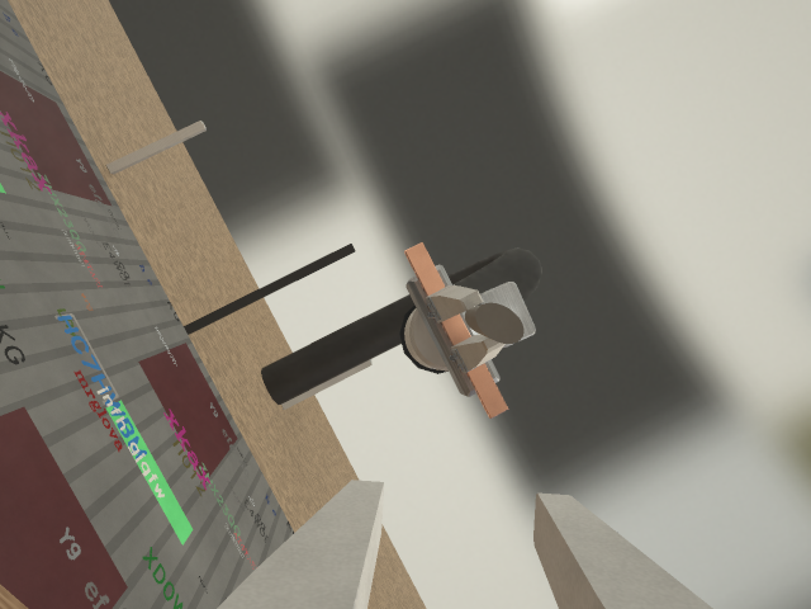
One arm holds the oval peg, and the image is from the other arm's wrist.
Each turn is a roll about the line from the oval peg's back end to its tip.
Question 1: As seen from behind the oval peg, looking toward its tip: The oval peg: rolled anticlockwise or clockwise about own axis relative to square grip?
clockwise

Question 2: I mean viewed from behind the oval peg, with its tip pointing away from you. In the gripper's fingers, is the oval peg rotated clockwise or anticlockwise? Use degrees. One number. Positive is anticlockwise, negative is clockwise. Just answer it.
-30

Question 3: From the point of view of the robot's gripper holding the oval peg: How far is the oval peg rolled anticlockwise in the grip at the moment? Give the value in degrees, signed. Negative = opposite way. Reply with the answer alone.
-30
